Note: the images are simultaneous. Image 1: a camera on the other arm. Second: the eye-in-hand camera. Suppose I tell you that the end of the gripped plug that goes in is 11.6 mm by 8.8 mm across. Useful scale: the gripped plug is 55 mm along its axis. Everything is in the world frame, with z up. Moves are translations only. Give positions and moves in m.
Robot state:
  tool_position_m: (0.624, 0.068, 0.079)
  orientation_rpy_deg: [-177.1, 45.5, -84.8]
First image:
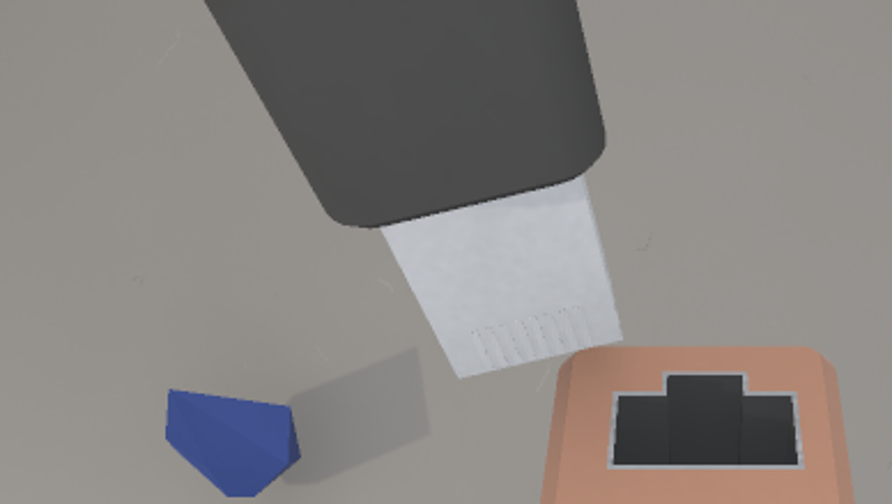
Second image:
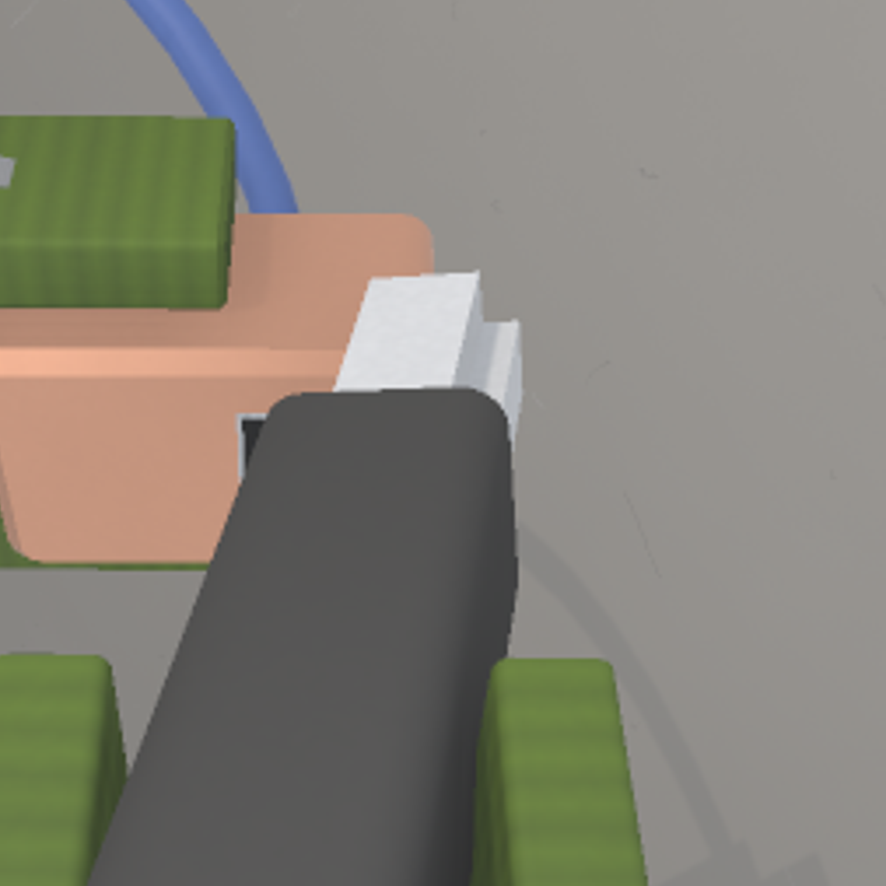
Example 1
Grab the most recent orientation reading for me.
[-177.1, 45.5, -84.8]
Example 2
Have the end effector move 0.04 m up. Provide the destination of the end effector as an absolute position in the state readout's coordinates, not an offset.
(0.624, 0.068, 0.119)
